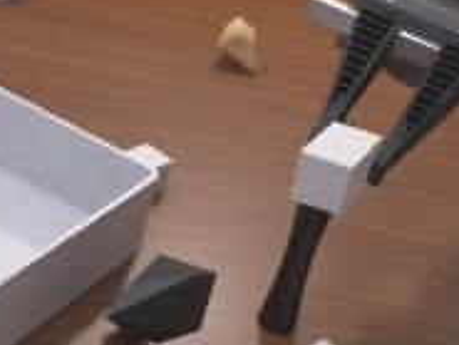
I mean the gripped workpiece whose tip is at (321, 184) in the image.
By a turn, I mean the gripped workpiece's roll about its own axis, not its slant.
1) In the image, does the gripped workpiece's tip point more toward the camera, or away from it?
Toward
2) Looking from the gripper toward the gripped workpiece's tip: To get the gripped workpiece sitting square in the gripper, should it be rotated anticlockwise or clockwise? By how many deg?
Anticlockwise, 6 degrees
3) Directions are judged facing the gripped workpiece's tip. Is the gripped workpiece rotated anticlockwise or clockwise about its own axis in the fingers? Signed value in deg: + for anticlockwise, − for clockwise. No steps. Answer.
6
